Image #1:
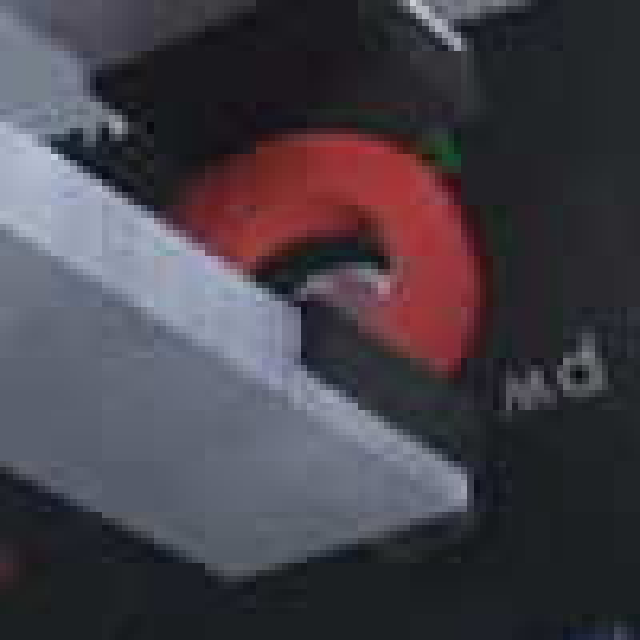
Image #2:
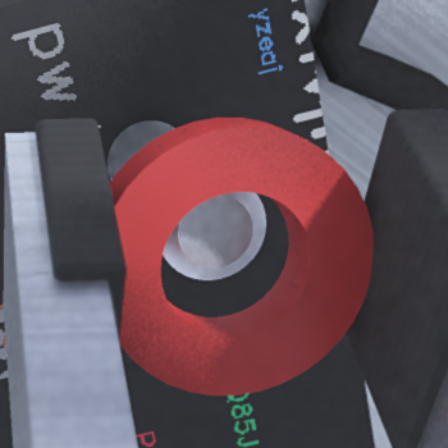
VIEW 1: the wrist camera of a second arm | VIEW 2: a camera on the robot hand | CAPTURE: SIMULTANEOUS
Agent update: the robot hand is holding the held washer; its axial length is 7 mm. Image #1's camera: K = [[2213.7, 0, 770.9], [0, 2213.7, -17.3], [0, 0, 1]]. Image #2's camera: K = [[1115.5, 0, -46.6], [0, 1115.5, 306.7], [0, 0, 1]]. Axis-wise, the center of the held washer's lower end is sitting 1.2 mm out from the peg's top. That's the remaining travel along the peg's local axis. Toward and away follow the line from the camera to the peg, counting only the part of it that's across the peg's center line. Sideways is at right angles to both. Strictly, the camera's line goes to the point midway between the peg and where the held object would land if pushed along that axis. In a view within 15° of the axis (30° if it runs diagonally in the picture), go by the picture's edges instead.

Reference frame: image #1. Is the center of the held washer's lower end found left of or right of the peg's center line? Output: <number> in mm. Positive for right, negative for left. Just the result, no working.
-1.5

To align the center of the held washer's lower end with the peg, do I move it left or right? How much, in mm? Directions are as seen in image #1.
Right, 1.5 mm

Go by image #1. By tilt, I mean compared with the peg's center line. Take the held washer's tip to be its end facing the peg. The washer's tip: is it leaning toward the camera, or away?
away
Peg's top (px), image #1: (339, 313)
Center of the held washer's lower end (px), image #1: (318, 309)
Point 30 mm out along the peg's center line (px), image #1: (260, 122)
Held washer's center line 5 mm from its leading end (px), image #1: (306, 282)
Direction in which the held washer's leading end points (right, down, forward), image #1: [0.05, 0.57, 0.82]
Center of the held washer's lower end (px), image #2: (217, 249)
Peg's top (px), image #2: (215, 231)
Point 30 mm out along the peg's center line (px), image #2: (301, 322)
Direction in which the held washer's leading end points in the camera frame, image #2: [-0.04, -0.31, 0.95]
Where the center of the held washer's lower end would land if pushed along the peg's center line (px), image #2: (215, 246)
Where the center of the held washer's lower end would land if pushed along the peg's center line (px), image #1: (321, 315)

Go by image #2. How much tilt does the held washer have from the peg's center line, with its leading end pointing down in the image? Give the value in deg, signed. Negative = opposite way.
0
